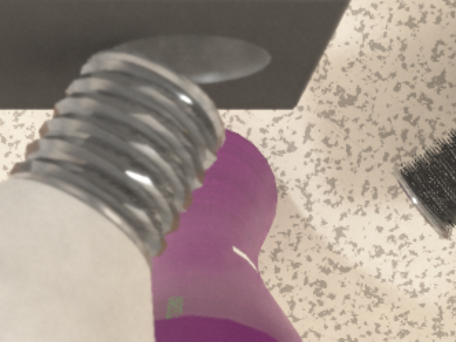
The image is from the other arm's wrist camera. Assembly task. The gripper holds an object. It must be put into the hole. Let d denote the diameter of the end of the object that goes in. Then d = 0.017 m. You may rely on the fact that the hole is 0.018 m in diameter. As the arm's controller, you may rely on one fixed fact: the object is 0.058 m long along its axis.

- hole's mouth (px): (186, 60)
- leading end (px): (156, 99)
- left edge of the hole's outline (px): (102, 61)
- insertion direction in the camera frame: [-0.01, -0.92, 0.39]
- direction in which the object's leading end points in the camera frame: [0.46, -0.68, 0.58]
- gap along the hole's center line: 4.7 mm
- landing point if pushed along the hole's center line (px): (157, 55)

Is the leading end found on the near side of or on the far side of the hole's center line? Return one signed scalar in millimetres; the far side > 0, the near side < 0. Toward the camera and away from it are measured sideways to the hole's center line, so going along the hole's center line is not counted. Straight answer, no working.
-1.8

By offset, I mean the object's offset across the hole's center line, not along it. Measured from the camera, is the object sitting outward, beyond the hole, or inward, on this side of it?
Inward

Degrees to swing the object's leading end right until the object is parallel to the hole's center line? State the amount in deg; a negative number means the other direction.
-28

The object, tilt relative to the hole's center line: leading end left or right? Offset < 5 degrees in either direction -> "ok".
right

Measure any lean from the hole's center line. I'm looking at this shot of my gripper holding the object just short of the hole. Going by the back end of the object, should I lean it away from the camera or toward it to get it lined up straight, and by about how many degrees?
Away from the camera, 17°

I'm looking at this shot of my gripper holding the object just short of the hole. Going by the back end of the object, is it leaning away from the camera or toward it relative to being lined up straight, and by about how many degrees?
Toward the camera, 17°
